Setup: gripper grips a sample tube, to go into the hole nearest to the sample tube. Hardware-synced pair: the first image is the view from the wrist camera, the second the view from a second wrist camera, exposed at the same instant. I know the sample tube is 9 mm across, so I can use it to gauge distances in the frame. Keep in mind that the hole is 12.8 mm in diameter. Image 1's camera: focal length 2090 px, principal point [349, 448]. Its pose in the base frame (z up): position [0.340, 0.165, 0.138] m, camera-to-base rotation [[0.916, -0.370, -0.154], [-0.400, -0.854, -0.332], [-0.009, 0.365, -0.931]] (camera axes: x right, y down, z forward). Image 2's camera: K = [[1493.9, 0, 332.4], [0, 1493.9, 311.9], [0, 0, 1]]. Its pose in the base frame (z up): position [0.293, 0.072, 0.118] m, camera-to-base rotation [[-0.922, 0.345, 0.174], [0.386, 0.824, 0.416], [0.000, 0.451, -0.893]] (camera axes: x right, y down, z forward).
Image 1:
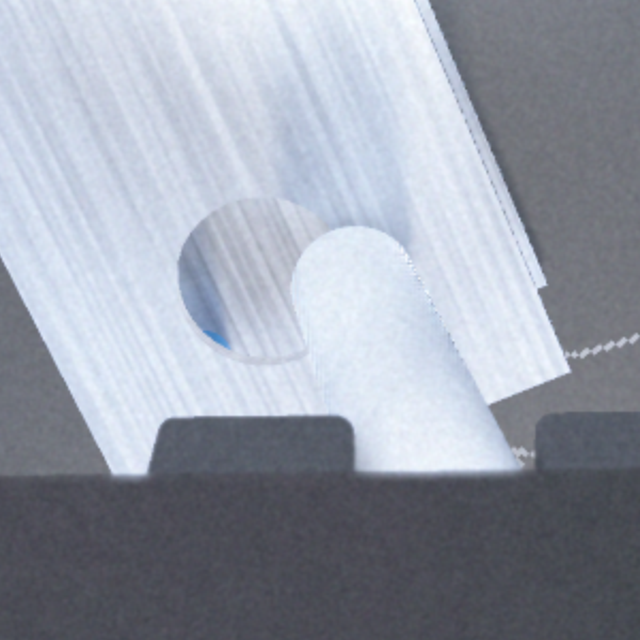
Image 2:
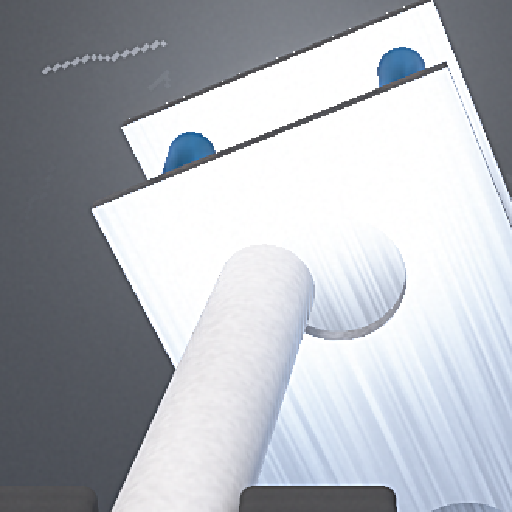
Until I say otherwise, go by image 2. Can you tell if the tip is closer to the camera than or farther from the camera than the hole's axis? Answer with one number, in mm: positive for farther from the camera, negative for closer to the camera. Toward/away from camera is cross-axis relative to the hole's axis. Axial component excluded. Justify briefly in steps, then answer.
Image 2: tip at [268, 283], hole at [338, 280]
Image 1: tip at [352, 283], hole at [263, 282]
Let g be the gap along the axis, d the offset away from image 2's camera, and s the offset to the right in image 2
s ≈ -6.4 mm
In image 2 it looks 0.3 mm out along the axis: 0.43 g + 0.9 d + 0.05 s = 0.3
In image 1 it looks -1.0 mm out along the axis: 0.29 g - 0.95 d + 0.13 s = -1.0
Solving: g = 0.7 mm, d = 0.4 mm
=> 0.4
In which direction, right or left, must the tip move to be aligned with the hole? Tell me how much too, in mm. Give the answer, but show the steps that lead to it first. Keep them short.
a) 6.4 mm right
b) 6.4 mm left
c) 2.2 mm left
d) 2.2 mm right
Tip at [268, 283], hole at [338, 280]
Gap along the axis ≈ 0.7 mm
Pushed straight in, it lands at [268, 280]
Its miss has a component of 69.5 px left
Scale that way ≈ 10.78 px/mm
Offset = 69.5 / 10.78 = 6.4 mm
=> a
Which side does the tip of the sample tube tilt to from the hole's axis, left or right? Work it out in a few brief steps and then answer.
Tip at [268, 283]
30 mm back along its center line: [202, 458]
If it were straight, that would be at [252, 458]
The difference has a component of 51.0 px left
At about 13.43 px/mm, that's 51.0 / 13.43 = 3.8 mm
Its rear end leans asin(3.8 / 30) = 7° that way, so its tip points right
=> Right
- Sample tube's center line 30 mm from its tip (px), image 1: [413, 428]
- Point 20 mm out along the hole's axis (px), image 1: [248, 374]
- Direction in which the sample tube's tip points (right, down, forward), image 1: [-0.12, -0.36, 0.93]
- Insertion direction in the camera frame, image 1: [0.01, -0.37, 0.93]
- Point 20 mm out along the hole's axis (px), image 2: [339, 386]
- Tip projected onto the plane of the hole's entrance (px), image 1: [352, 280]
